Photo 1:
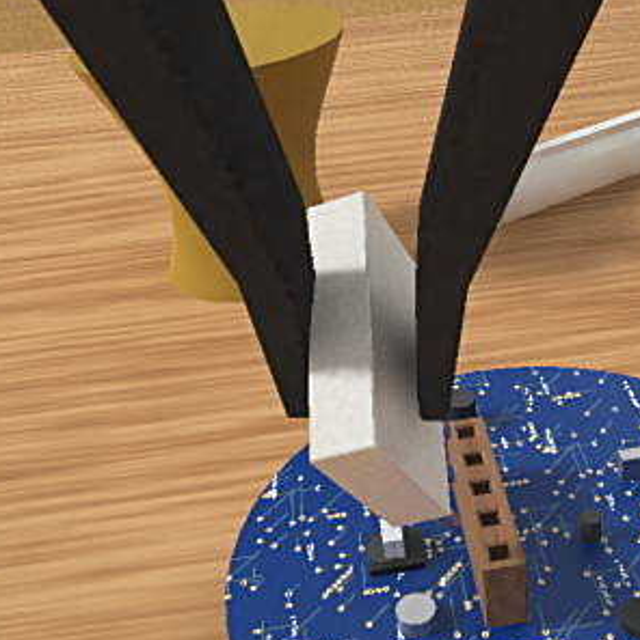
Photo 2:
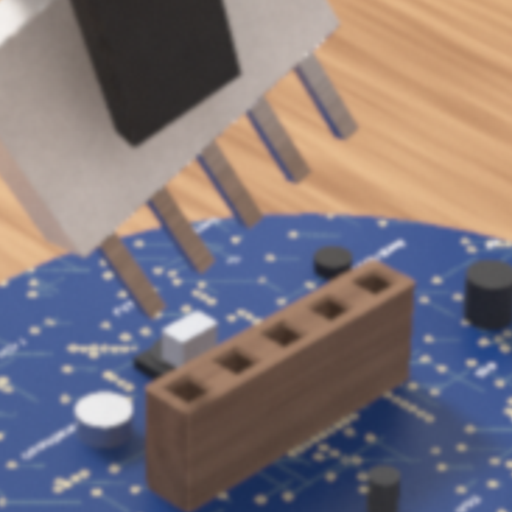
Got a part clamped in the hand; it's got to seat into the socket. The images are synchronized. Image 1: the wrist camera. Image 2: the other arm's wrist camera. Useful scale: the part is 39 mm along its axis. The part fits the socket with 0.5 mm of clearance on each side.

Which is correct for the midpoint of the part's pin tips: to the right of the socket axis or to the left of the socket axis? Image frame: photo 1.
Left
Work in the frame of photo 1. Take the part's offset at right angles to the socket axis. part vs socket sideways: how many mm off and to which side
5.7 mm, left
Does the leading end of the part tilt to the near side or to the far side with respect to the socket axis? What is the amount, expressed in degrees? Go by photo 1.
Far side, 24 degrees
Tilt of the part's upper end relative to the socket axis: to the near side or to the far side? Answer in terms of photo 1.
Near side
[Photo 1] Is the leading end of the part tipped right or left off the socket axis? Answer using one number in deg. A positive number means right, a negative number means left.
+18
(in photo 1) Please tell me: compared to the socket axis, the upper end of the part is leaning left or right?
Left
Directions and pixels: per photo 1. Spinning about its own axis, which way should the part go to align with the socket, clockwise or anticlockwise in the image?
It should go anticlockwise.
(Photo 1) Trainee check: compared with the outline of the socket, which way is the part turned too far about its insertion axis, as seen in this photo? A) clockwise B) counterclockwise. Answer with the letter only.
A
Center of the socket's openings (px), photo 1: [481, 486]
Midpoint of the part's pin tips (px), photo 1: [444, 434]
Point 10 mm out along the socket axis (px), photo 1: [478, 442]
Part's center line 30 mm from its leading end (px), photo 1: [368, 348]
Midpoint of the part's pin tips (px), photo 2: [251, 220]
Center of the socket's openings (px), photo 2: [284, 333]
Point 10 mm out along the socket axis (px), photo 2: [285, 262]
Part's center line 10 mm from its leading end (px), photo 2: [209, 156]
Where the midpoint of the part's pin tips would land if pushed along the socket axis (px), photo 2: [250, 313]
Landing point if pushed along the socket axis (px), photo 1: [450, 490]
